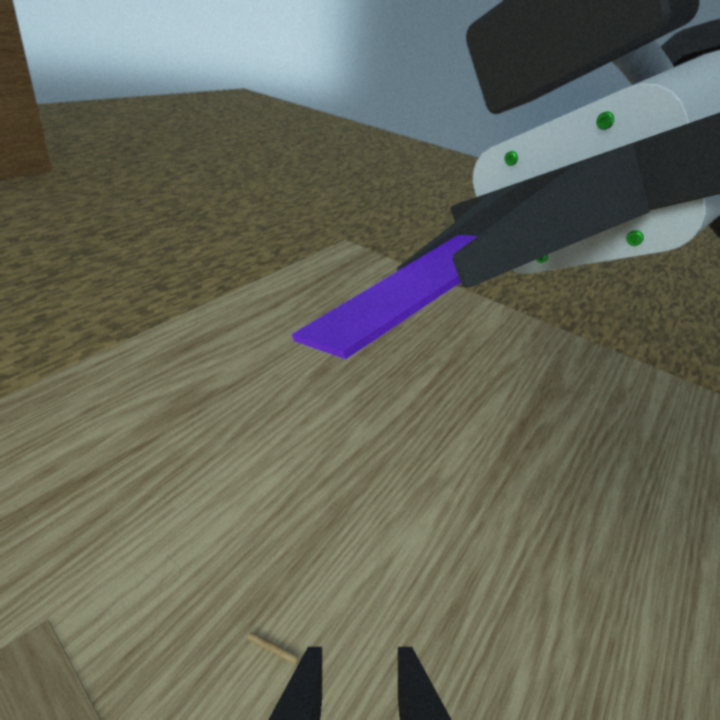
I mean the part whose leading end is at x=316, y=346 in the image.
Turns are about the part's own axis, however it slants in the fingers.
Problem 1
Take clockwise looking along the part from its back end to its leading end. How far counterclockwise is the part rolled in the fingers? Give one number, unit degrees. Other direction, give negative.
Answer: 14
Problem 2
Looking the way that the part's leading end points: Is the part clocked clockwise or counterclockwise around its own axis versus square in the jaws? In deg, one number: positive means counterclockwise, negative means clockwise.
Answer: 14
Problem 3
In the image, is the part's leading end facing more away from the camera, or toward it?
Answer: Toward
